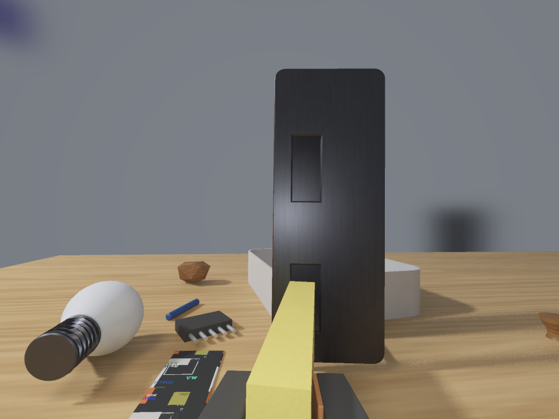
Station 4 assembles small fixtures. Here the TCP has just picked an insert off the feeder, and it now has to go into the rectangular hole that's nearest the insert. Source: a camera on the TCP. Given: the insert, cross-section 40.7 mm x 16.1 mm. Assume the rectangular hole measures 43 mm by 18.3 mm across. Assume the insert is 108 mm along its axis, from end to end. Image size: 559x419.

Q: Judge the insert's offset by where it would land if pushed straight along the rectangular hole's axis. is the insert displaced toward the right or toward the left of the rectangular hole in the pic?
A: toward the left
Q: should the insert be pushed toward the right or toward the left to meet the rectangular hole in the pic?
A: toward the right
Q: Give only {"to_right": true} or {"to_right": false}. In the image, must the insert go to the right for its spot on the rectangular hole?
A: {"to_right": true}
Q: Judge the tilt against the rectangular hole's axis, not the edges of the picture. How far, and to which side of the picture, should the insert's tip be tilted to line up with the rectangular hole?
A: 6° to the left
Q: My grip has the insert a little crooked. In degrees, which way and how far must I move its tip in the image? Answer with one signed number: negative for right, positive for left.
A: 6°
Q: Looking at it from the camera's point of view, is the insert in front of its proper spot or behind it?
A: behind
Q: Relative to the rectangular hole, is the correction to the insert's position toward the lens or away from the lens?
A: Toward the lens
